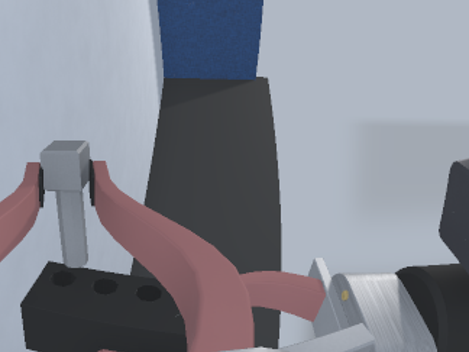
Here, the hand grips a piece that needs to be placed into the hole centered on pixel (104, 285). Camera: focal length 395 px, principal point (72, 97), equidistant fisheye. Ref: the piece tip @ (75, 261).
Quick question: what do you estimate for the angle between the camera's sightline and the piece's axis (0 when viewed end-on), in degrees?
57.2
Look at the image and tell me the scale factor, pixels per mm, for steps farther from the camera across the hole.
1.5
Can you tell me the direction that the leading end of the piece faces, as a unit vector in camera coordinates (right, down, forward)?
[0.08, 0.98, 0.16]
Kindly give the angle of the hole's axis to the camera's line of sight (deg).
49.2
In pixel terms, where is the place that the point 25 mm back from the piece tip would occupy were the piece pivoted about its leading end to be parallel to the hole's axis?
(75, 211)
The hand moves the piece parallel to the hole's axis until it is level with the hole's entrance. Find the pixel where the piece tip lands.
(76, 275)
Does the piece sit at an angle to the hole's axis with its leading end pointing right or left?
Right
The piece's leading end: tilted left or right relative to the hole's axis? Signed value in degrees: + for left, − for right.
-4.3
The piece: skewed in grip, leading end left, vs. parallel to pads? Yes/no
No
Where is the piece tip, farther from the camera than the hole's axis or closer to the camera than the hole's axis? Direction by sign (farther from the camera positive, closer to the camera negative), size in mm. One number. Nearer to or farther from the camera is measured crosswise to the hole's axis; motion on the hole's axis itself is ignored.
7
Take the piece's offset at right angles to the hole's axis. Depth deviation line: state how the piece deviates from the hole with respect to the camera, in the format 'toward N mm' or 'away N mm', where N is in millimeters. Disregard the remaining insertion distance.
away 7 mm
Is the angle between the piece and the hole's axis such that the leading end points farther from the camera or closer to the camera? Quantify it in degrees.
4.2° closer
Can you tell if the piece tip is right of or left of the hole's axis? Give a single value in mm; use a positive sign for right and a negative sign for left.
-12
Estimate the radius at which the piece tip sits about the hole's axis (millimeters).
14
